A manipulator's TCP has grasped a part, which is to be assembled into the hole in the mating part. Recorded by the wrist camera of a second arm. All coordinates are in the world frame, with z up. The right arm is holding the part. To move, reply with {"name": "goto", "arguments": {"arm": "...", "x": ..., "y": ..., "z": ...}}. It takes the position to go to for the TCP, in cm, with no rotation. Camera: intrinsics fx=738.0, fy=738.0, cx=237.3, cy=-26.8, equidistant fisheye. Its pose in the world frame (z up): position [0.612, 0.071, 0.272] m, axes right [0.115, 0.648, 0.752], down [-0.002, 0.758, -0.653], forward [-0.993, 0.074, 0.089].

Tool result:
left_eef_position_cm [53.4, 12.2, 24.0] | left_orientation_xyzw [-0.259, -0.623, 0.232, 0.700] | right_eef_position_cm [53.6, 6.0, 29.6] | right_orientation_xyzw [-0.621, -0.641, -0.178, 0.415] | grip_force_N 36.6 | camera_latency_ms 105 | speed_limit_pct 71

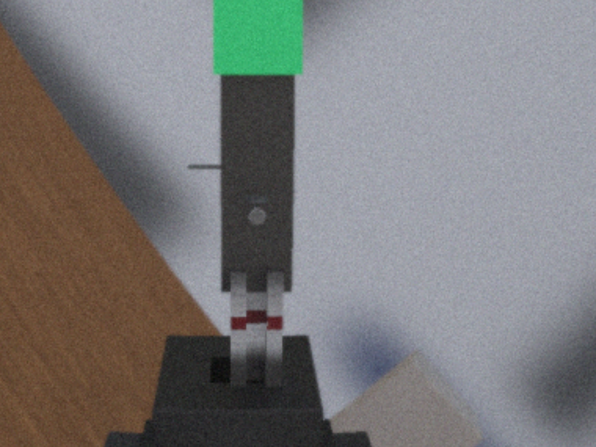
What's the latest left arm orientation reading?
[-0.259, -0.623, 0.232, 0.700]

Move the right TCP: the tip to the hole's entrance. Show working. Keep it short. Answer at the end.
Now at [53.6, 6.0, 29.6]
Move by [-0.2, -0.1, -0.1]
x: 53.6 - 0.2 = 53.4
y: 6.0 - 0.1 = 5.9
z: 29.6 - 0.1 = 29.5
So: {"name": "goto", "arguments": {"arm": "right", "x": 53.4, "y": 5.9, "z": 29.5}}
